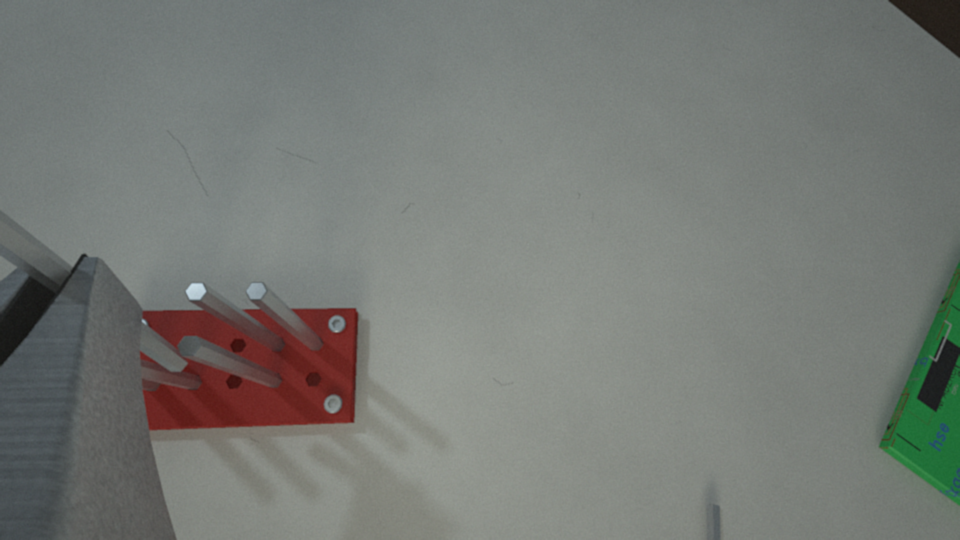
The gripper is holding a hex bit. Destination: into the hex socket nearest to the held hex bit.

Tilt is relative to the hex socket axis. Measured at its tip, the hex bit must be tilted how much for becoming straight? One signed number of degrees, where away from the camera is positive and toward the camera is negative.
+3°
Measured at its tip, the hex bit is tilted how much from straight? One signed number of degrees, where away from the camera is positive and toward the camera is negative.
-3°
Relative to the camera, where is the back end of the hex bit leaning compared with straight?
Away from the camera
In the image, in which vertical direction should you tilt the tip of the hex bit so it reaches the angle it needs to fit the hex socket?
Up
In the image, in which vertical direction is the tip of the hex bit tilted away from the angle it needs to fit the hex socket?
Down
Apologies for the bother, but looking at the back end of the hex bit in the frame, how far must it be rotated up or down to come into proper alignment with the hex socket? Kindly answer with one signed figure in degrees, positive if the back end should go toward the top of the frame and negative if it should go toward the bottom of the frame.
-9°
